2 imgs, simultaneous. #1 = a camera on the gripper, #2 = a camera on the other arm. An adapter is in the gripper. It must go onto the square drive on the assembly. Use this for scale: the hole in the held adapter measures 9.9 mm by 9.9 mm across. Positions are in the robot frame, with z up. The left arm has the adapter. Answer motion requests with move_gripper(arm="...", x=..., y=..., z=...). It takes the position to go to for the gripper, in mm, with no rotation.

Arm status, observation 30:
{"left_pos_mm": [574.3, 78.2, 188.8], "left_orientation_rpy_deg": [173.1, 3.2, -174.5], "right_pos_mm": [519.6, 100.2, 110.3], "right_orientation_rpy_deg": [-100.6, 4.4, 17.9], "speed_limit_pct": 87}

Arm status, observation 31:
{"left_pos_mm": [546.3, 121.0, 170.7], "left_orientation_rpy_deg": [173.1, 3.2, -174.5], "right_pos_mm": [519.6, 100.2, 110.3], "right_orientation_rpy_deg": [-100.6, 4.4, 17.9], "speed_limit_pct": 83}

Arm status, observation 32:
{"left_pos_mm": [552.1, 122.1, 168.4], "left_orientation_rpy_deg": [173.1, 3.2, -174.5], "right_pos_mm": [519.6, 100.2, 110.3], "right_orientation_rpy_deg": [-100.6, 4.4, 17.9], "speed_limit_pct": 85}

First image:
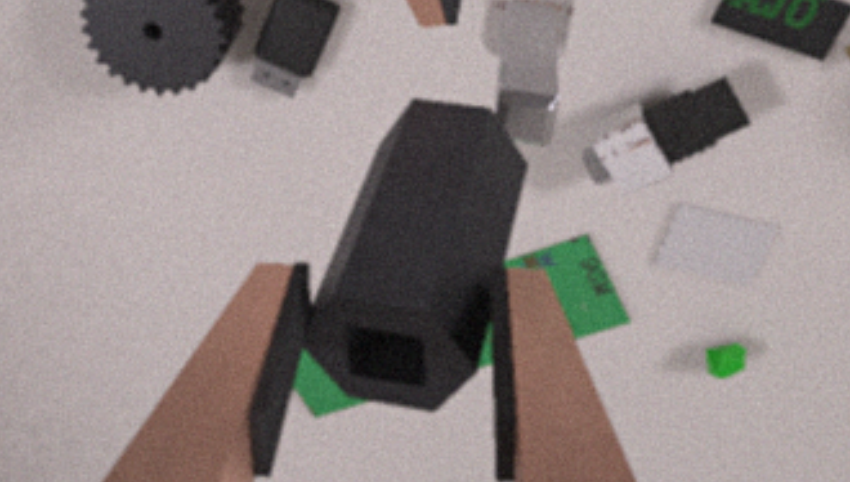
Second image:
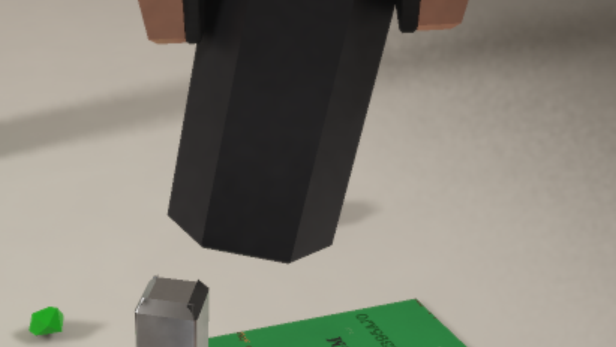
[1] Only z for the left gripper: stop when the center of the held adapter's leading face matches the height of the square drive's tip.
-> move_gripper(arm="left", x=552.1, y=122.1, z=157.5)
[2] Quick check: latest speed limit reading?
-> 85%
